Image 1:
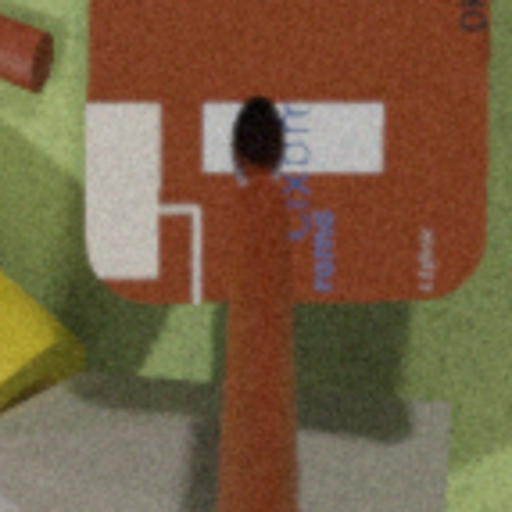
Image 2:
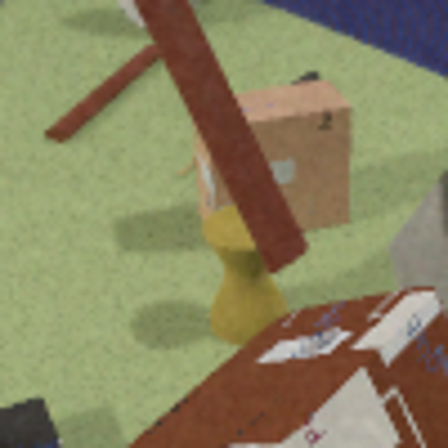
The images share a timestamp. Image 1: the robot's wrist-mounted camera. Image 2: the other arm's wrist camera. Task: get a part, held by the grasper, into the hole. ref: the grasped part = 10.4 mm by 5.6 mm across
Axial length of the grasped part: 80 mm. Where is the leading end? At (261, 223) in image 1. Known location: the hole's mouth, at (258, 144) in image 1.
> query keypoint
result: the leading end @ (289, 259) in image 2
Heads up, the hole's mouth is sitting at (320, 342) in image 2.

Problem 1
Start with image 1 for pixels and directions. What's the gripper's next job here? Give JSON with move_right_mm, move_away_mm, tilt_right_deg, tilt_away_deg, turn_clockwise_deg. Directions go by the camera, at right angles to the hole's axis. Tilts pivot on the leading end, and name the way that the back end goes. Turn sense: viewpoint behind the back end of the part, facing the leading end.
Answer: {"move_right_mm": 0.1, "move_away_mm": -2.5, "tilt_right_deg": 2, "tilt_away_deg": 1, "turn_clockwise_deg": 0}
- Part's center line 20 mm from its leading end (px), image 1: (260, 311)
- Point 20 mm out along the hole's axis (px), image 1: (262, 214)
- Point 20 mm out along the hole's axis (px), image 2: (270, 246)
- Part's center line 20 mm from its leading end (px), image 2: (240, 160)
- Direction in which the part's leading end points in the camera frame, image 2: [0.41, 0.83, 0.38]
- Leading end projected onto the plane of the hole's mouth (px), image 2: (327, 335)
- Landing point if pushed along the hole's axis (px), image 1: (258, 167)
